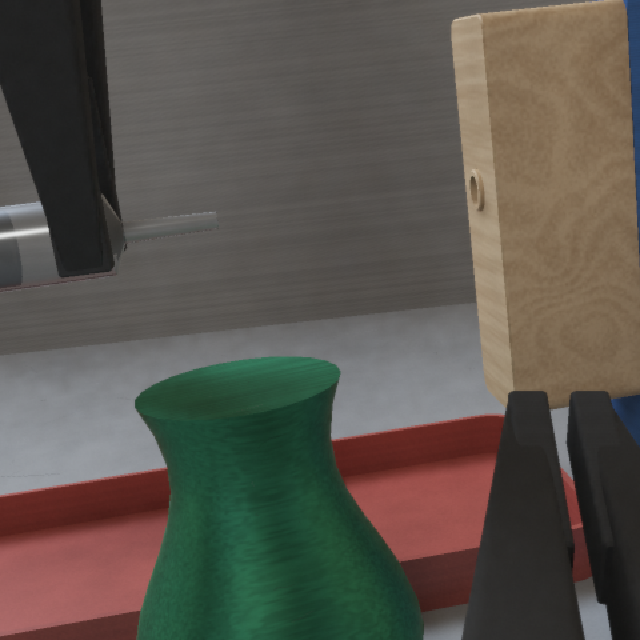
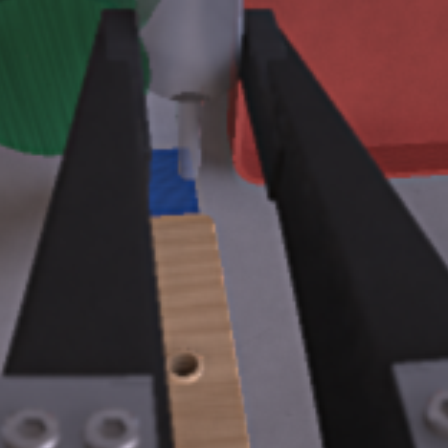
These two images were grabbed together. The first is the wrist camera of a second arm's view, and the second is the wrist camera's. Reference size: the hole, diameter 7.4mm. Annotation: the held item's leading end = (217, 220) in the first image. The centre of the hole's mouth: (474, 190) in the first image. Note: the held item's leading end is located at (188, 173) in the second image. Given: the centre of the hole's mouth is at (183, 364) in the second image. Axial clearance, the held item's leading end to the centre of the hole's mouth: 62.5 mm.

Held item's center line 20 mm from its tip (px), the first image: (130, 232)
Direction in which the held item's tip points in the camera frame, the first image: [0.97, -0.17, 0.18]
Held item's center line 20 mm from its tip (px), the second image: (189, 92)
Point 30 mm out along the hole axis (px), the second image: (185, 280)
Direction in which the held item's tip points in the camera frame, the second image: [0.07, 0.85, 0.52]
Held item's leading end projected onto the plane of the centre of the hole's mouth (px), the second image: (184, 368)
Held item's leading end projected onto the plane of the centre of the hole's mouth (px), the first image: (473, 184)
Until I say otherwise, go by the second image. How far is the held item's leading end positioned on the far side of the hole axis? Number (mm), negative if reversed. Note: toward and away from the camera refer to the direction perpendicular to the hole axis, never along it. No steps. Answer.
-1
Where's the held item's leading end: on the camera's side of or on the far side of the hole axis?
Camera's side
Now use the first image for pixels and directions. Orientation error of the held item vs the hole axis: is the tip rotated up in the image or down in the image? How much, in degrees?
0.0 deg
